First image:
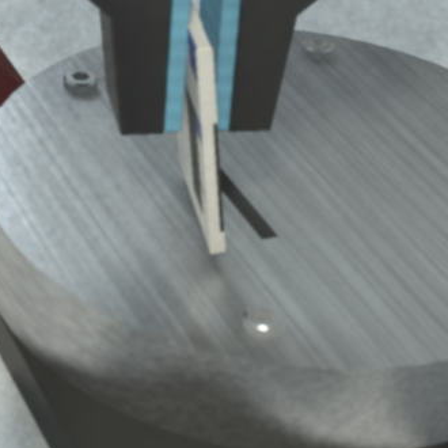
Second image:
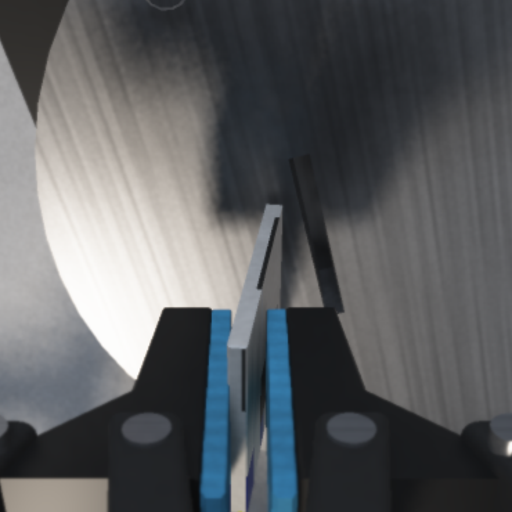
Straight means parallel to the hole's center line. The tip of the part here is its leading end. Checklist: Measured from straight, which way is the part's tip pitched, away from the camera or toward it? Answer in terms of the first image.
The tip is pitched 2° away from the camera.
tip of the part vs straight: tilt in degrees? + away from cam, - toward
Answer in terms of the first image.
+2°
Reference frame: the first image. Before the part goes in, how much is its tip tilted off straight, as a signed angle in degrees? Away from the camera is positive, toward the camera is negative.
+2°
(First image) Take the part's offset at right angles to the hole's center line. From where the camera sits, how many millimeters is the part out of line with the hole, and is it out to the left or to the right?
4 mm, to the left
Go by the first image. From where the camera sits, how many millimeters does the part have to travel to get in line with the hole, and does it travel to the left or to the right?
4 mm, to the right
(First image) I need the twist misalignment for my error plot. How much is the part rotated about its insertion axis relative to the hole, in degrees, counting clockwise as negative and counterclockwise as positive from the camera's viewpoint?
-14°
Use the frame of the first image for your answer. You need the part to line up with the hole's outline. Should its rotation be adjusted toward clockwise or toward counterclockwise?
It should be adjusted toward counterclockwise.
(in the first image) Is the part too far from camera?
No
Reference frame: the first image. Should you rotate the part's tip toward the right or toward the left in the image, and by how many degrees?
Toward the left, 9°
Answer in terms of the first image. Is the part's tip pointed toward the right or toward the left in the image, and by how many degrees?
Toward the right, 9°
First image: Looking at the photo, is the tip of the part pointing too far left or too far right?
It's pointing too far right.
